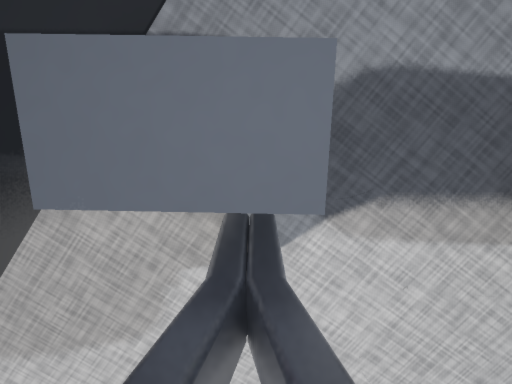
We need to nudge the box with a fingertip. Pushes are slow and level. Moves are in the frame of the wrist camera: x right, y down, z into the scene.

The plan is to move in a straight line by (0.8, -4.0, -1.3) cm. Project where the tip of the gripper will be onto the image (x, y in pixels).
(276, 107)

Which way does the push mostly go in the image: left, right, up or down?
up

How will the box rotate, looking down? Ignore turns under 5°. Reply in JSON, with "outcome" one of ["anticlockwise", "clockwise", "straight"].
{"outcome": "anticlockwise"}

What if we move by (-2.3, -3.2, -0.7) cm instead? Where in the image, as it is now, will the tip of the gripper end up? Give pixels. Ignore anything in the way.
(171, 140)

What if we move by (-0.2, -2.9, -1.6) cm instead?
(241, 148)

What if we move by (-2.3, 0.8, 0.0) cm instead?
(177, 271)
